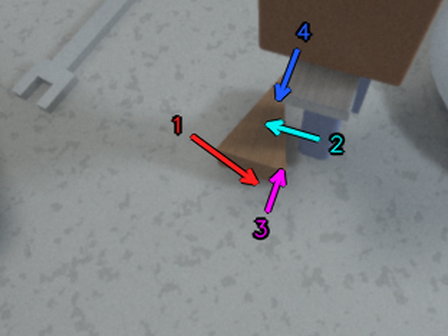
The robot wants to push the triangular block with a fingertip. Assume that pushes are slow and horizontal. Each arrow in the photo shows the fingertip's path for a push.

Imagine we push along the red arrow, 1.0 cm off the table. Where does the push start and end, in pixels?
From (193, 136) to (255, 182)

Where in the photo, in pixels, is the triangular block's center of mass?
(262, 138)

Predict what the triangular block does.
It slides, and turns counterclockwise by about 60° (seen from above).
